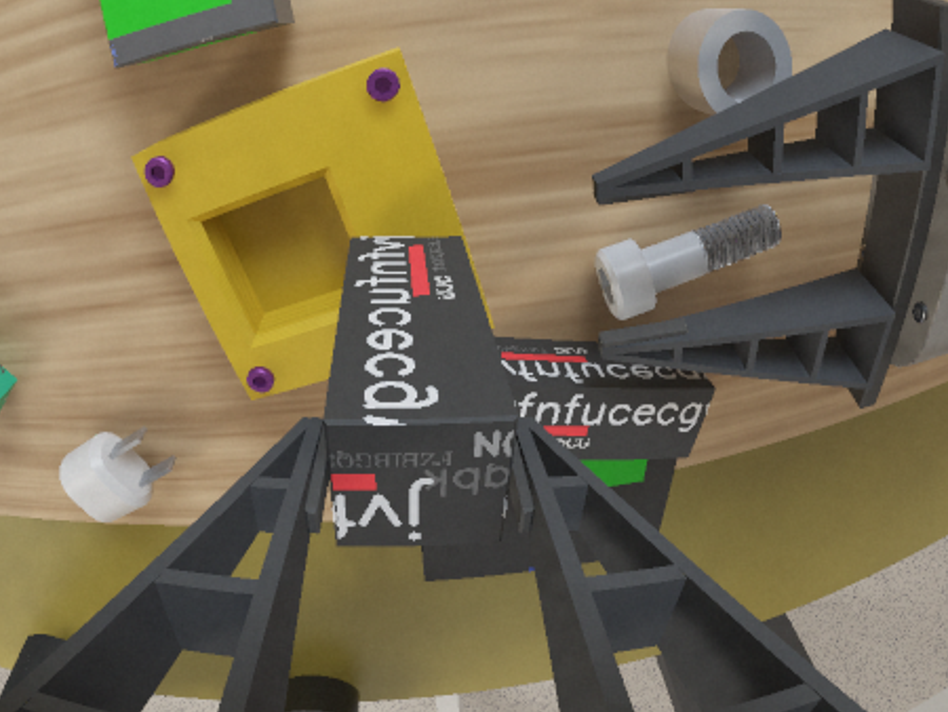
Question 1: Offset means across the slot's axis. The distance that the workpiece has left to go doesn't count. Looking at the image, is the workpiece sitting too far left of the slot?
No
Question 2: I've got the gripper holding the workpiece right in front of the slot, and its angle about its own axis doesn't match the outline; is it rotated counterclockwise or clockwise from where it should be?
It's rotated 19° clockwise from where it should be.
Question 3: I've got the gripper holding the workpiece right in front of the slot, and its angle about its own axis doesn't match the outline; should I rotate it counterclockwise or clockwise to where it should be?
Rotate it 19° counterclockwise.
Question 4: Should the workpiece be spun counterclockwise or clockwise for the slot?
Counterclockwise
